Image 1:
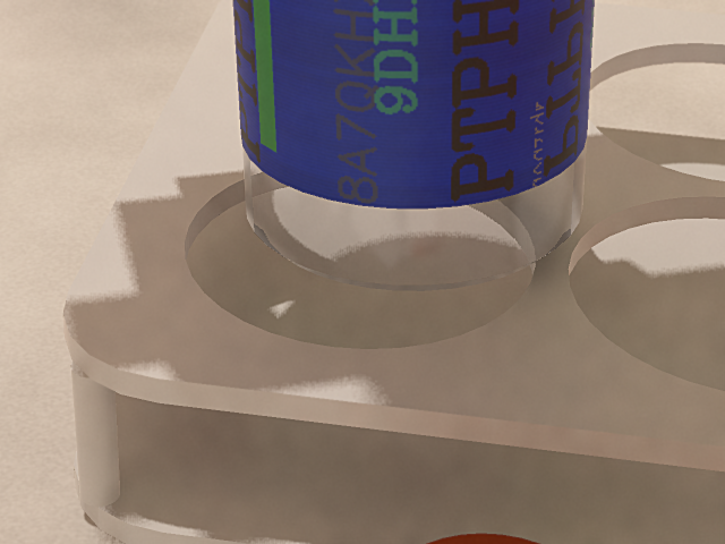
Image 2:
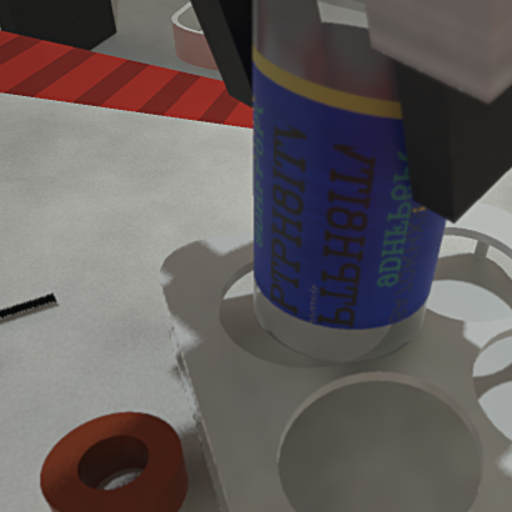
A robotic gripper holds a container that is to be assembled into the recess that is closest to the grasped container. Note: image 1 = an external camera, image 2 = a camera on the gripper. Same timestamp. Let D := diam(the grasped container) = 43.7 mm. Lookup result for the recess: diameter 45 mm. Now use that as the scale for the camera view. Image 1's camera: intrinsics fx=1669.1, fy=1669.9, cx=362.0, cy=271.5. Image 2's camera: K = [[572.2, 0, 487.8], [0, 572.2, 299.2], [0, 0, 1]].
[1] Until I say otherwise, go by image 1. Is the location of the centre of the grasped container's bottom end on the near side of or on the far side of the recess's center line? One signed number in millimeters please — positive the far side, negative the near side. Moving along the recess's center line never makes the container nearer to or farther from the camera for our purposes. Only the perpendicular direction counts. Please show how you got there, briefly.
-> Image 1: bottom at (413, 213), recess at (360, 245)
Image 2: bottom at (341, 308), recess at (309, 303)
Let g be the gap along the axis, d the offset away from image 1's camera, and s the offset to the right in image 1
s ≈ 6.6 mm
In image 1 it looks 4.6 mm out along the axis: 0.84 g + 0.54 d - 0.01 s = 4.6
In image 2 it looks 8.2 mm across the axis (right is positive): 0.9 d + 0.44 s = 8.2
Solving: g = 1.8 mm, d = 5.9 mm
So: +5.9
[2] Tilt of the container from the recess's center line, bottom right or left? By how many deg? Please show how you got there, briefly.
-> Bottom at (413, 213)
20 mm back along its center line: (413, 71)
If it were straight, that would be at (422, 75)
The difference has a component of 9.8 px left
At about 8.05 px/mm, that's 9.8 / 8.05 = 1.2 mm
Its upper end leans asin(1.2 / 20) = 3° that way, so its bottom points right
So: 3° right
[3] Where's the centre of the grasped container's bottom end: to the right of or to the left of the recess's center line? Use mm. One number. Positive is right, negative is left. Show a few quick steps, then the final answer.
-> Bottom at (413, 213), recess at (360, 245)
Gap along the axis ≈ 1.7 mm
Pushed straight in, it lands at (412, 224)
Its miss has a component of 51.2 px right
Scale that way ≈ 7.71 px/mm
Offset = 51.2 / 7.71 = 6.6 mm
So: +6.6
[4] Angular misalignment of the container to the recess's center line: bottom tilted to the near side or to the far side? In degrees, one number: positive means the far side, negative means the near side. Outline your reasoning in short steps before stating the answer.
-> Bottom at (413, 213)
20 mm back along its center line: (413, 71)
If it were straight, that would be at (422, 75)
The difference has a component of 3.8 px to the far side
At about 3.62 px/mm, that's 3.8 / 3.62 = 1.0 mm
Its upper end leans asin(1.0 / 20) = 3° that way, so its bottom points to the near side
So: -3
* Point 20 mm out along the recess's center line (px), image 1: (367, 107)
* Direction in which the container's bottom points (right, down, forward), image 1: [0.02, 0.86, 0.50]
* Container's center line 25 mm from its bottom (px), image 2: (351, 229)
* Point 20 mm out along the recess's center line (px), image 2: (312, 245)
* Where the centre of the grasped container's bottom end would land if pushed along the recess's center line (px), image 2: (341, 313)
